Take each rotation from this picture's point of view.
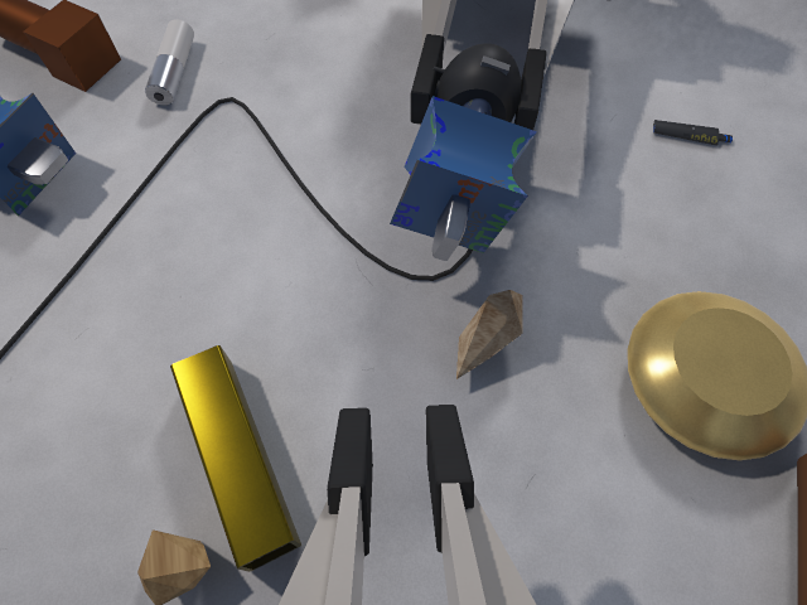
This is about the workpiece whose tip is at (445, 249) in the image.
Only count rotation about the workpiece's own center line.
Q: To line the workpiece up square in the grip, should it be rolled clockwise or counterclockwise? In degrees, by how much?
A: Counterclockwise, 14°
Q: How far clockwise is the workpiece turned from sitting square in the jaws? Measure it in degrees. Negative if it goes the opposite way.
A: 14
